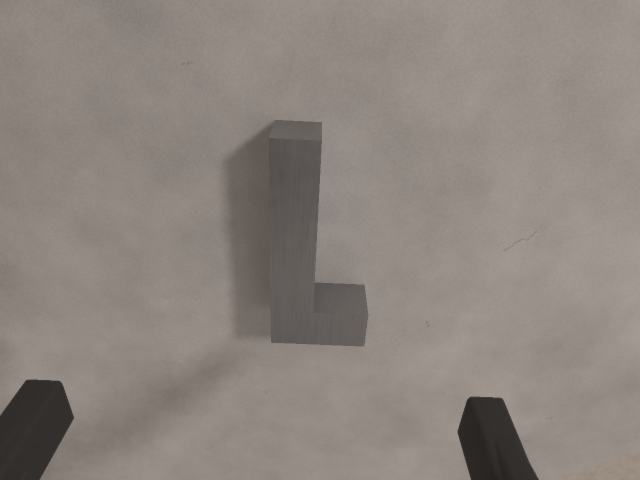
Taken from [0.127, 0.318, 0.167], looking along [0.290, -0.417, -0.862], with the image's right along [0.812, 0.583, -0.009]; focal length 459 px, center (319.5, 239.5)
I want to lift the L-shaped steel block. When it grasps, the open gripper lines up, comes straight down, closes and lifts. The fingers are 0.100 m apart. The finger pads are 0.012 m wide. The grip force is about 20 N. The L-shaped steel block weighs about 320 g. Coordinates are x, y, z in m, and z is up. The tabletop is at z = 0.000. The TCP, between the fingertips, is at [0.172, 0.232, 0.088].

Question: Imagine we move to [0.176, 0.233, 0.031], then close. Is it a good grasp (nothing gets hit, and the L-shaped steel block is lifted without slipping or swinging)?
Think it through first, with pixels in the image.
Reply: Open fingertips: [157, 273] and [432, 284]
Their height above the table: 0.031 m
Way in: clear.
Between the pads: nothing. They close 0.010 m short of it.
Answer: No
